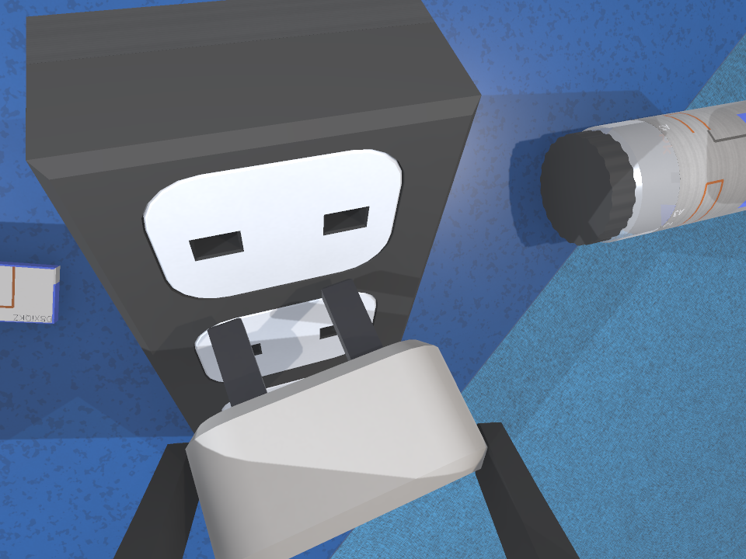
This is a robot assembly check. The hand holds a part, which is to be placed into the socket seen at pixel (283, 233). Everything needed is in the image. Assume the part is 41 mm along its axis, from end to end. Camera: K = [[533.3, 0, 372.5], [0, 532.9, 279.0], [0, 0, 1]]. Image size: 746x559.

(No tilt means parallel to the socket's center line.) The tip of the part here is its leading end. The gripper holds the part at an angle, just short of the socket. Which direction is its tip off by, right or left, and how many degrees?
Left, 5 degrees

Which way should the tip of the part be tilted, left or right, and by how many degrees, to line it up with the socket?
Right, 5 degrees

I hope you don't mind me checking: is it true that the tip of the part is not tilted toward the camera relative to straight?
No

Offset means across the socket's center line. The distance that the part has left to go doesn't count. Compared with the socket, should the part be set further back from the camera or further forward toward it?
Further forward

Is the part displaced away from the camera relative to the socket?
Yes

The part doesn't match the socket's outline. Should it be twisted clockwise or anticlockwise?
clockwise

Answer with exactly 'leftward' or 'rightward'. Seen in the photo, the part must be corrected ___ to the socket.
rightward

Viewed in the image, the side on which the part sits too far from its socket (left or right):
Left
